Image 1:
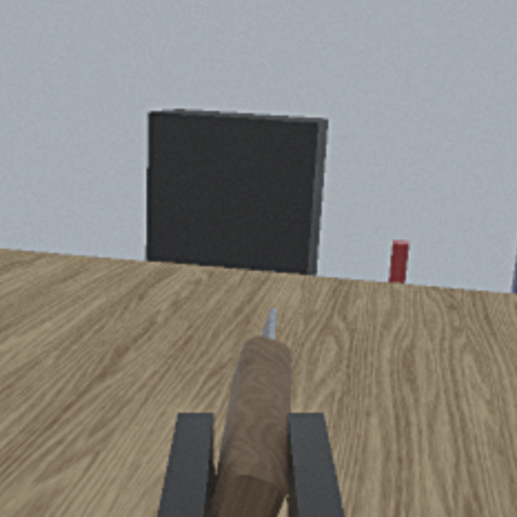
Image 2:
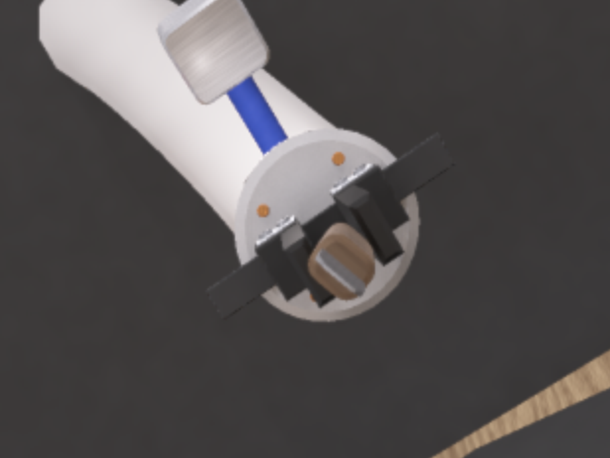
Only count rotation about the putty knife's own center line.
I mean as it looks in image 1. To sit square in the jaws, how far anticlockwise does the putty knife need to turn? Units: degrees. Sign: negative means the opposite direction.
18
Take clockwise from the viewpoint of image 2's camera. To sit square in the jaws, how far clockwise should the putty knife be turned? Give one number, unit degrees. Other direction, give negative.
18
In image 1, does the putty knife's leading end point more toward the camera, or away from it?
Away
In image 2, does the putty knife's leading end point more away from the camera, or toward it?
Toward
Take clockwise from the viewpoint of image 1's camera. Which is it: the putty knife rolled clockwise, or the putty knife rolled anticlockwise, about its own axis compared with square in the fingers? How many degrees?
Clockwise, 18°
